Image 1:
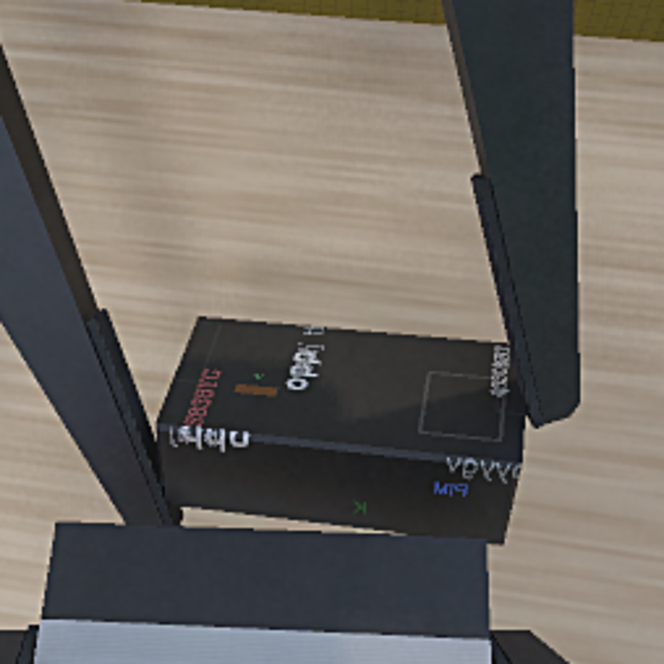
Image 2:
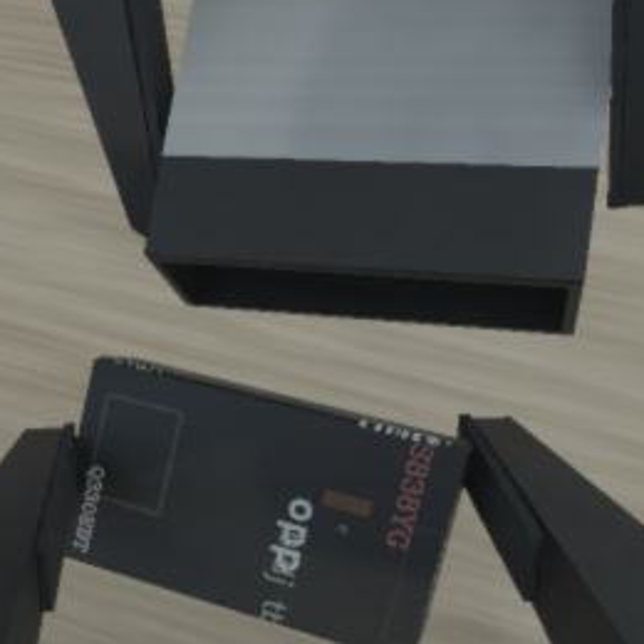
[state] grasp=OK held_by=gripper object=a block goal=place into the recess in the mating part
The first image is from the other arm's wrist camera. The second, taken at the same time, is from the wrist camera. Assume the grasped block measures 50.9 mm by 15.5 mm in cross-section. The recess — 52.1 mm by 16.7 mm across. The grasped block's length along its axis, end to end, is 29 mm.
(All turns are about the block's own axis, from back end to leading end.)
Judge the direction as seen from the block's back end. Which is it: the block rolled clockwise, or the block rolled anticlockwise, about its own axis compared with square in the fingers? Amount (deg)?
anticlockwise, 18°
